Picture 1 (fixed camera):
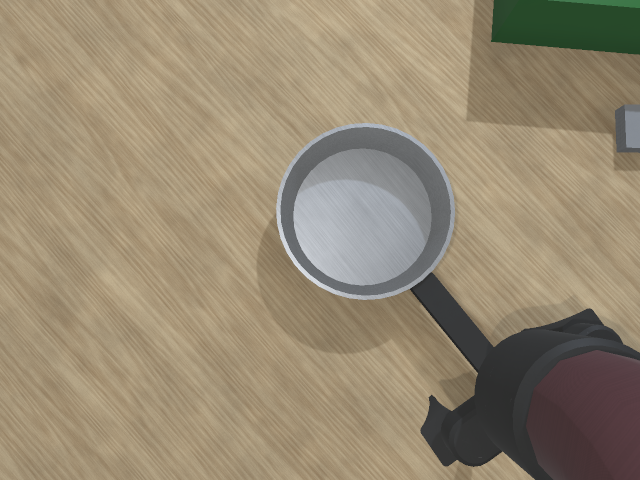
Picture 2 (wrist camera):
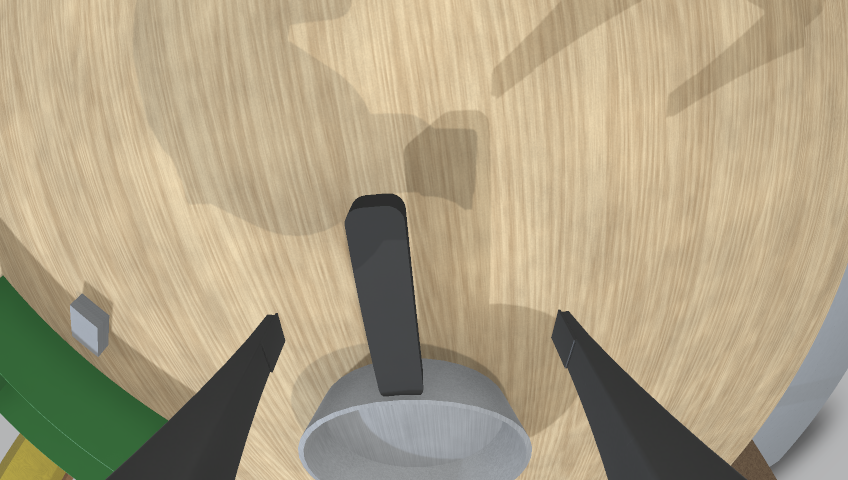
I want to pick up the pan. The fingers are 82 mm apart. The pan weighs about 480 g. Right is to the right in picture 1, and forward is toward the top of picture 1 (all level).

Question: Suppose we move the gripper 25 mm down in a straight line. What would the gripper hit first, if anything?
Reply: Nothing
